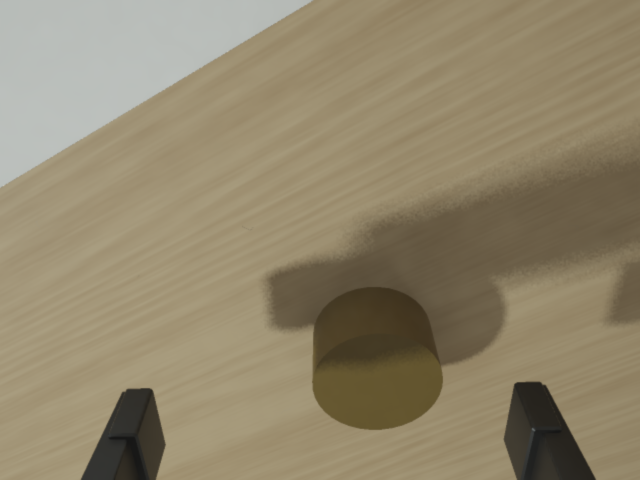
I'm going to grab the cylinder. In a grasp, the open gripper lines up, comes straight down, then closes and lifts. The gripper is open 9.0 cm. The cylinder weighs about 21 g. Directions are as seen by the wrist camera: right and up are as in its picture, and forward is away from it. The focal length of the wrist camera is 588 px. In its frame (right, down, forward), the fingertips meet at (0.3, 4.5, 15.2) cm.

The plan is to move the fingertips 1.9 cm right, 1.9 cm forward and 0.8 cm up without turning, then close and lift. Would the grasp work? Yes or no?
Yes
